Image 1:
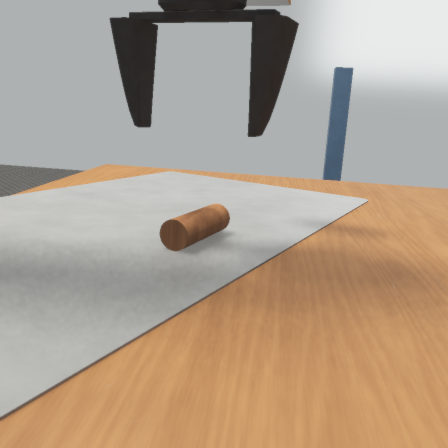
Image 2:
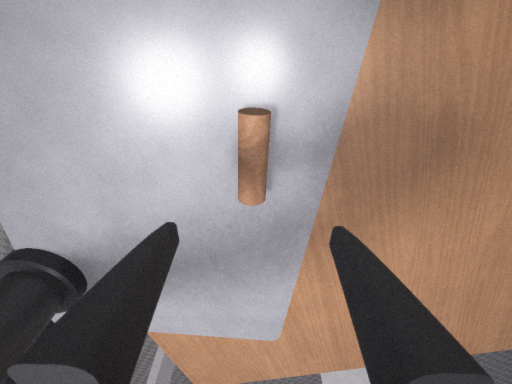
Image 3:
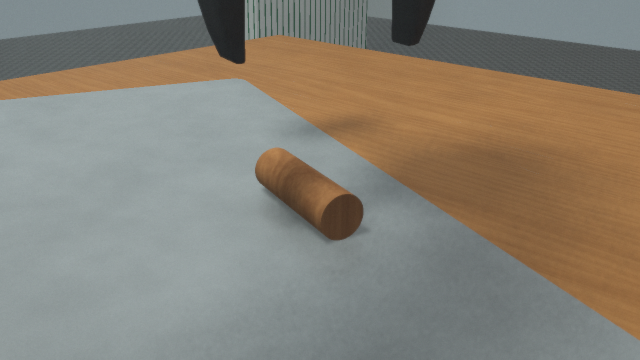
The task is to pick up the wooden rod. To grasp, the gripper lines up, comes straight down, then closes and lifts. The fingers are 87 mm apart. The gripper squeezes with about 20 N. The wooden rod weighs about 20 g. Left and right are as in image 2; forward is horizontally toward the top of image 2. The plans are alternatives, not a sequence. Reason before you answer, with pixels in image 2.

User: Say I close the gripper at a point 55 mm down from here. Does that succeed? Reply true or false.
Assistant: Open fingertips: [198, 185] and [312, 187]
Their height above the table: 32 mm
Way in: clear.
Between the pads: nothing. They close 8 mm short of it.
Answer: false

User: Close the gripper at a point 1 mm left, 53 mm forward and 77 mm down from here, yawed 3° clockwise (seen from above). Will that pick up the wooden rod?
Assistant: Open fingertips: [194, 103] and [314, 113]
Their height above the table: 10 mm
Way in: clear.
The fingers overlap it by 14 mm from their tips.
Width at the pads: 23 mm
Once gripped, the pads press on it head-on.
Weight: about 20 g
Center of mass: [253, 158], 35 mm horizontally from the middle of where it's gripped
The pads can hold that.
Answer: Yes.

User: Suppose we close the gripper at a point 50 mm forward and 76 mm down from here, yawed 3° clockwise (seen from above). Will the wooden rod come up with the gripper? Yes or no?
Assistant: Open fingertips: [195, 106] and [315, 116]
Their height above the table: 11 mm
Way in: clear.
The fingers overlap it by 13 mm from their tips.
Width at the pads: 23 mm
Once gripped, the pads press on it head-on.
Weight: about 20 g
Center of mass: [253, 158], 34 mm horizontally from the middle of where it's gripped
The pads can hold that.
Answer: Yes

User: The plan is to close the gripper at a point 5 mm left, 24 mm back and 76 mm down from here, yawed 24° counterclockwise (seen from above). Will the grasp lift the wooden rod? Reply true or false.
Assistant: Open fingertips: [207, 213] and [297, 181]
Their height above the table: 11 mm
Way in: clear.
The fingers overlap it by 13 mm from their tips.
They meet a corner or a slope.
That's too steep for friction to hold.
Answer: false

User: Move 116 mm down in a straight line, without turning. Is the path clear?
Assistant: Path of the gripper's tip: [254, 234] to [256, 155]
Height above the table: 87 mm to -29 mm
After 88 mm, a finger hits the table at [305, 175].
Answer: No.

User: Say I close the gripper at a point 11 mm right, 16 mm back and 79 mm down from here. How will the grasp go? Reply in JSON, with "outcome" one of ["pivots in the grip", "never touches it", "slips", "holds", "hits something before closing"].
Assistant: Open fingertips: [219, 188] and [318, 190]
Their height above the table: 8 mm
Way in: clear.
The fingers overlap it by 16 mm from their tips.
Width at the pads: 25 mm
Once gripped, the pads press on it about 5° from head-on.
Weight: about 20 g
Center of mass: [253, 158], 32 mm horizontally from the middle of where it's gripped
The pads can hold that.
Answer: {"outcome": "holds"}

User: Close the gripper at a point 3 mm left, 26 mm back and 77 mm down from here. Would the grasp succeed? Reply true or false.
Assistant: Open fingertips: [204, 198] and [301, 200]
Their height above the table: 10 mm
Way in: clear.
The fingers overlap it by 14 mm from their tips.
Width at the pads: 23 mm
Once gripped, the pads press on it head-on.
Weight: about 20 g
Center of mass: [253, 158], 36 mm horizontally from the middle of where it's gripped
The pads can hold that.
Answer: true

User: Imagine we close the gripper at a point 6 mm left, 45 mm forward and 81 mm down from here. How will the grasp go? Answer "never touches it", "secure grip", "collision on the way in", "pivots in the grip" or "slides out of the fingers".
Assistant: Open fingertips: [190, 115] and [305, 119]
Their height above the table: 6 mm
Way in: clear.
The fingers overlap it by 18 mm from their tips.
Width at the pads: 24 mm
Once gripped, the pads press on it head-on.
Weight: about 20 g
Center of mass: [253, 158], 32 mm horizontally from the middle of where it's gripped
The pads can hold that.
Answer: secure grip
